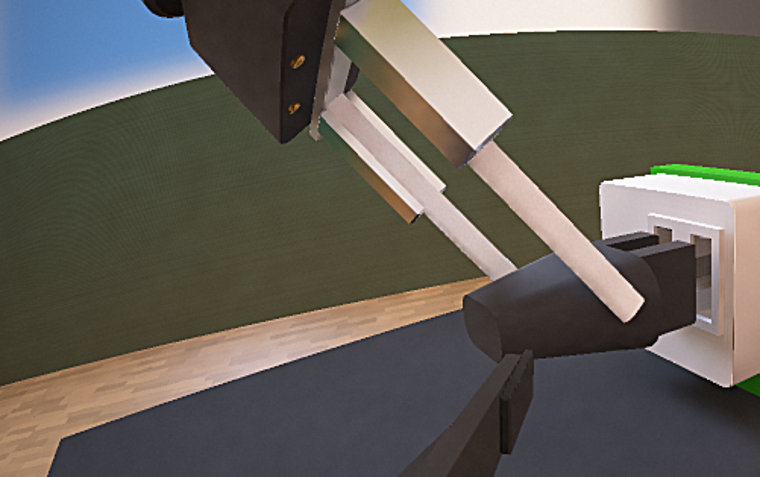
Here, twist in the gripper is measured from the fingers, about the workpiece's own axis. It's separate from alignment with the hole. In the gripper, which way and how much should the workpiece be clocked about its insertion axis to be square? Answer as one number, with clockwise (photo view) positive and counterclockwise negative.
-21°
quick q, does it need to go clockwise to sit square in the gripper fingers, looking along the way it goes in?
no
